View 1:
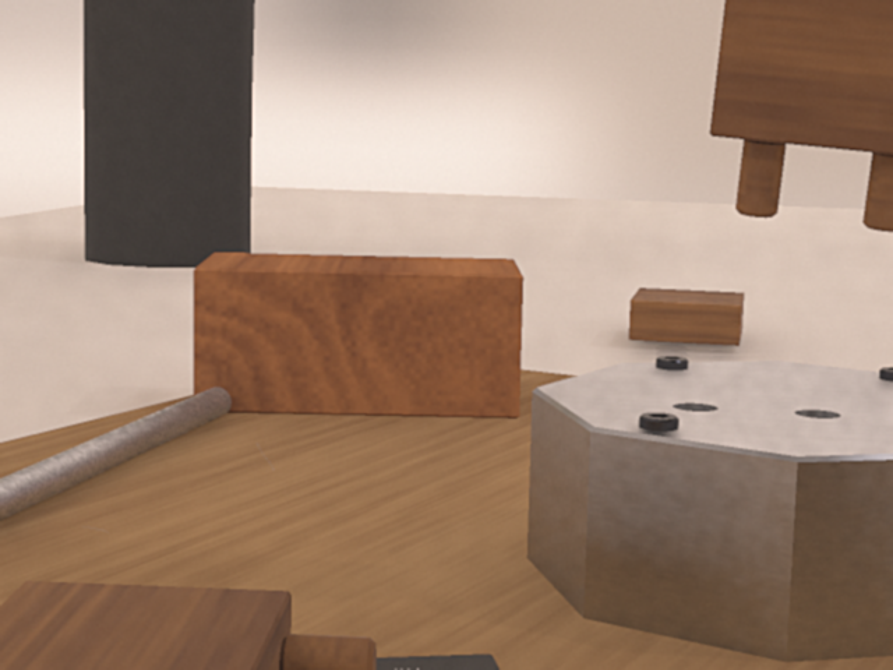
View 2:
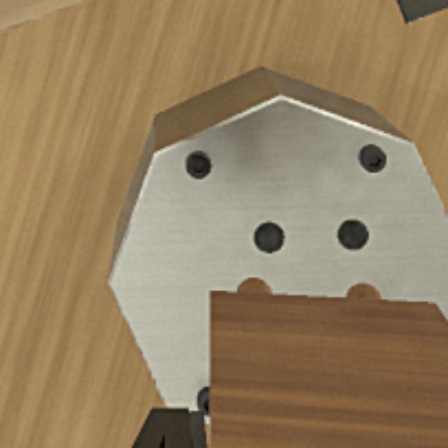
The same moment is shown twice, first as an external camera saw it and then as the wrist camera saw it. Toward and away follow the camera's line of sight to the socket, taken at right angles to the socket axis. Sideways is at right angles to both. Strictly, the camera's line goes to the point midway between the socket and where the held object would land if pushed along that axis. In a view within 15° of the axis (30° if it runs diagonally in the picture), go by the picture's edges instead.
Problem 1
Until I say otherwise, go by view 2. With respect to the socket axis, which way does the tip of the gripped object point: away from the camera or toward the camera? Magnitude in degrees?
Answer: Away, 5°
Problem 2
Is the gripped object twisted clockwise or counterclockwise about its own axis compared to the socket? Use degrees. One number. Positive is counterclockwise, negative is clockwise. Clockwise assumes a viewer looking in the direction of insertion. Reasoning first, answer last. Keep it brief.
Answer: Across its tip, its midline runs from [236, 292] to [381, 300]
Matched to the socket, that would run from [236, 296] to [380, 297]
So it's rolled about 3° clockwise
Answer: -3
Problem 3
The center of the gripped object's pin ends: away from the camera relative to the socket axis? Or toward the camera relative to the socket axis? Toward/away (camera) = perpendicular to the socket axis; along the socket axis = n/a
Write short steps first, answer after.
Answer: View 2: tip at [308, 296], socket at [311, 236]
View 1: tip at [819, 222], socket at [756, 410]
Let g be the gap along the axis, d the offset away from view 2's camera, and s the offset to the right in view 2
s ≈ -5.0 mm
In view 2 it looks 7.6 mm out along the axis: 0.49 g + 0.87 d + 0.03 s = 7.6
In view 1 it looks 26.4 mm out along the axis: 0.98 g + 0.17 d - 0.07 s = 26.4
Solving: g = 27.7 mm, d = -6.7 mm
Answer: Toward
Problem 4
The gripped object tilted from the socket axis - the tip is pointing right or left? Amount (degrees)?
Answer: Right, 2°
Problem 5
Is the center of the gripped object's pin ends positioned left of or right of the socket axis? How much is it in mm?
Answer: Left, 5.0 mm
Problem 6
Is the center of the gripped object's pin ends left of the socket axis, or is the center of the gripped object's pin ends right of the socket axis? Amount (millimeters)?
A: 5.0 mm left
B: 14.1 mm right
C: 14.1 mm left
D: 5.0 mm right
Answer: A
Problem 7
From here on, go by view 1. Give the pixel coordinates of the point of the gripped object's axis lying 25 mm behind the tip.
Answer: [843, 38]
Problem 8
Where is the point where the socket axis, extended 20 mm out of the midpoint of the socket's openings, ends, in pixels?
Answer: [763, 272]
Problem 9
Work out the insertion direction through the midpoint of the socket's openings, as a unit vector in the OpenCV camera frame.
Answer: [-0.02, 0.99, 0.15]
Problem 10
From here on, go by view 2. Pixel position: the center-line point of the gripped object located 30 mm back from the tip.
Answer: [352, 439]
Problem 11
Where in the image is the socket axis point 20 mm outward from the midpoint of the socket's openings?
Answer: [339, 294]
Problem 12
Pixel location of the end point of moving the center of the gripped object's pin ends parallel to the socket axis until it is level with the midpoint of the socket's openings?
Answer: [275, 215]
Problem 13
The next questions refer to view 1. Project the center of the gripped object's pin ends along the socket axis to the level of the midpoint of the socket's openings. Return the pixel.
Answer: [807, 419]
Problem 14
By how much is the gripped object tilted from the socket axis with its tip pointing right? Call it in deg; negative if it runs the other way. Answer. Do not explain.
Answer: -4
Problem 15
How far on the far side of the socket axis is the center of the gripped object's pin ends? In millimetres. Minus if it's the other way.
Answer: -4.3
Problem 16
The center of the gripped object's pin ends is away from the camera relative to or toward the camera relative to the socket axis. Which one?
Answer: Toward
